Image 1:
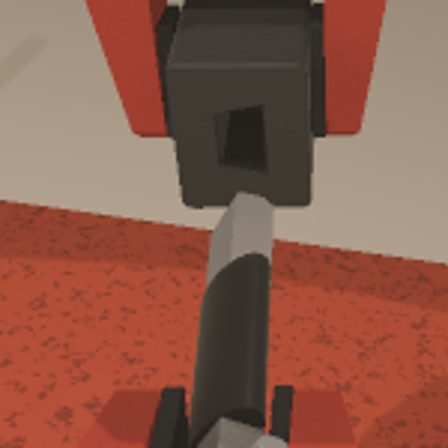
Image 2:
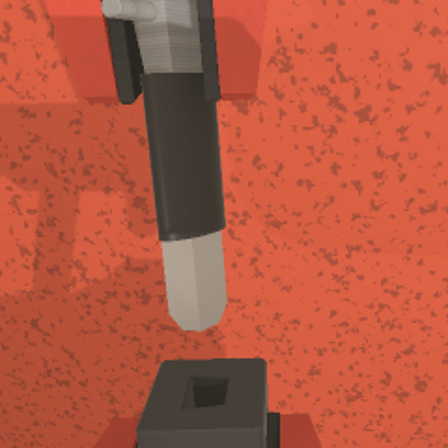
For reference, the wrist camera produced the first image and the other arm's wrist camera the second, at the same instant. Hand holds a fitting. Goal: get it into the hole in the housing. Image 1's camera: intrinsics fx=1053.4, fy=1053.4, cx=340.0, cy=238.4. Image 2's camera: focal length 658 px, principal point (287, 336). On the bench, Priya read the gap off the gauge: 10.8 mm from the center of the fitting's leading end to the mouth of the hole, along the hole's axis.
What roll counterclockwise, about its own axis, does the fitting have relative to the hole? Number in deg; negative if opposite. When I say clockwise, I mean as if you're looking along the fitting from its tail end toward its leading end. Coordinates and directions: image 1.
-30.2
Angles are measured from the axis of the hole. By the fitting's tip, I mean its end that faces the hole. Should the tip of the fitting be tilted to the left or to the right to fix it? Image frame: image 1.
The tip should be tilted to the right.
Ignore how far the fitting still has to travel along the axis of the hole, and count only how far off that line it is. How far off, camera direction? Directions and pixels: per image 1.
4.6 mm too far from the camera.
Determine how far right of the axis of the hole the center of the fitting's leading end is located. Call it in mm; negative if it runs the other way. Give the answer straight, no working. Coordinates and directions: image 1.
+1.4
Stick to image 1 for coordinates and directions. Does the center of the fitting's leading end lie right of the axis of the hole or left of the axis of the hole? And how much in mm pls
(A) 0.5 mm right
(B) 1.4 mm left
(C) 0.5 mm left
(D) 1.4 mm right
D
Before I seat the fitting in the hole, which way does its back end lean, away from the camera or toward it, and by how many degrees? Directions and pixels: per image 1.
Away from the camera, by 4.9 degrees.
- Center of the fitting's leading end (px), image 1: (241, 207)
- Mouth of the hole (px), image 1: (241, 140)
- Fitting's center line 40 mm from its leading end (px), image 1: (225, 428)
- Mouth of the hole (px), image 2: (207, 390)
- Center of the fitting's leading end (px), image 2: (202, 325)
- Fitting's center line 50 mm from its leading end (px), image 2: (174, 22)
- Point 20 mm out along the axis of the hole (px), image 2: (198, 286)
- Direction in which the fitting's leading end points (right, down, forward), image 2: [0.05, 0.94, 0.33]
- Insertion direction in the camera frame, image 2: [0.02, 0.91, 0.41]
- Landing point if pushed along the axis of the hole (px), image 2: (206, 378)
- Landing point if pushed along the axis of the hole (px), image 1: (247, 166)
